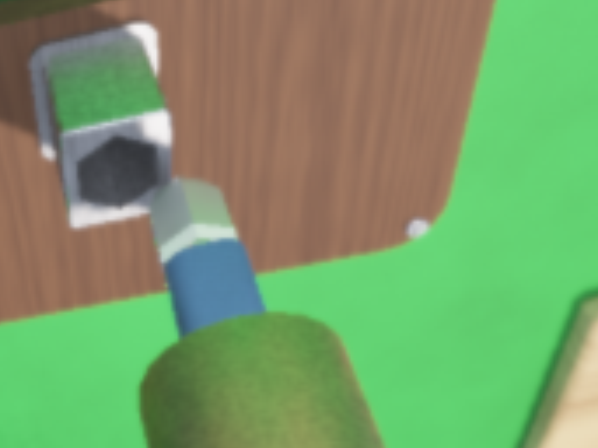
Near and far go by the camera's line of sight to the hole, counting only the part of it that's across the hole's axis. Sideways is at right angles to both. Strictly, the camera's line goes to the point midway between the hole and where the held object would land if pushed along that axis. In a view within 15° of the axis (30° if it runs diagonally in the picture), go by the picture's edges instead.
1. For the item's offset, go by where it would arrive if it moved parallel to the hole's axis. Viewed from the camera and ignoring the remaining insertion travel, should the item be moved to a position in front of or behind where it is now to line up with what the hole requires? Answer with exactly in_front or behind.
in_front
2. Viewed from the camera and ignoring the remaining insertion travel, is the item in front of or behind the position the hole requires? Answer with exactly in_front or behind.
behind
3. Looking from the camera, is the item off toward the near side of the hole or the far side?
Far side
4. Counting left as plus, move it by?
8.3 mm
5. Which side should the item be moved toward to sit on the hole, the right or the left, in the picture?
left
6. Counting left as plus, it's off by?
-8.3 mm
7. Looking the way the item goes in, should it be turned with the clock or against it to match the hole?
With it
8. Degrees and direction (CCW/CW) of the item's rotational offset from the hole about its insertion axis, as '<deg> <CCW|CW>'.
6 CCW
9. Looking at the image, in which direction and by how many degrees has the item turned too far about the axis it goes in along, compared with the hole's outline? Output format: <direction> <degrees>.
counterclockwise 6
